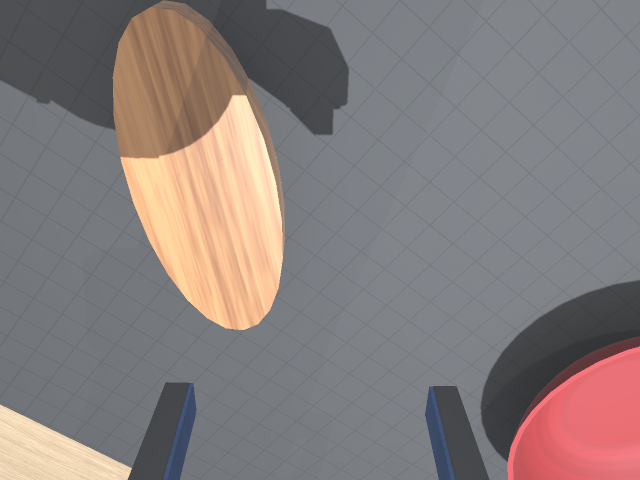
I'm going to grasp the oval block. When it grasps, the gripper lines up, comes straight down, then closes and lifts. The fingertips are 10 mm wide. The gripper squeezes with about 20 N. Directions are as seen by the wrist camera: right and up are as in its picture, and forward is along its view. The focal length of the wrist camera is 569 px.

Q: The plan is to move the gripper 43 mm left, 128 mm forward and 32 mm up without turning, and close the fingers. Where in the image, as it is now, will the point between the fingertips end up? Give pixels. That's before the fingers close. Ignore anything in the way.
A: (227, 261)

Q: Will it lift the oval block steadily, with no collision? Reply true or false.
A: true

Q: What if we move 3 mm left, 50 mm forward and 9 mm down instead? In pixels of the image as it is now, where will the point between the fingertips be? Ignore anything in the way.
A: (304, 385)

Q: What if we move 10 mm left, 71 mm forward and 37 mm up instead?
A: (288, 253)
